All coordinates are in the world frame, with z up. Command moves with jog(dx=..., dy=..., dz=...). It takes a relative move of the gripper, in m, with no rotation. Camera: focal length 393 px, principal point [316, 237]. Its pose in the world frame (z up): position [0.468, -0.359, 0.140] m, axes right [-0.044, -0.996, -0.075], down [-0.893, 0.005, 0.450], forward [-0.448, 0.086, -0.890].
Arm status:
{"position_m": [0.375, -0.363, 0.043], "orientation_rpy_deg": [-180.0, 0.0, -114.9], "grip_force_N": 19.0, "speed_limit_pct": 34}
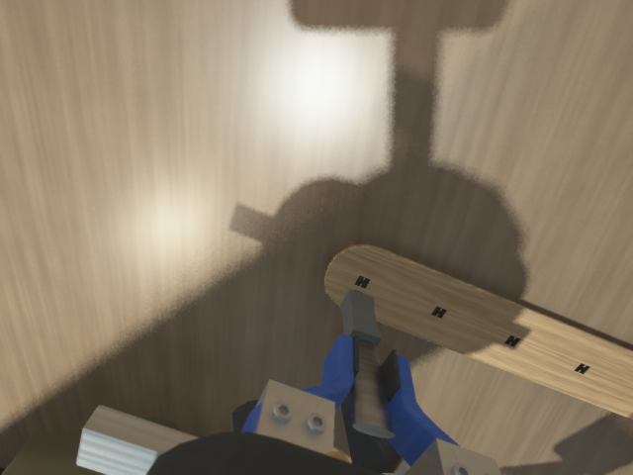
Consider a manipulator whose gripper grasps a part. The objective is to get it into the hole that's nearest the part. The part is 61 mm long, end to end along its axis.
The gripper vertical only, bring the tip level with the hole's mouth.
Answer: jog(dx=0.000, dy=0.000, dz=-0.003)

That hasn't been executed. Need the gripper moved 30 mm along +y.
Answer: jog(dx=0.000, dy=0.030, dz=0.000)
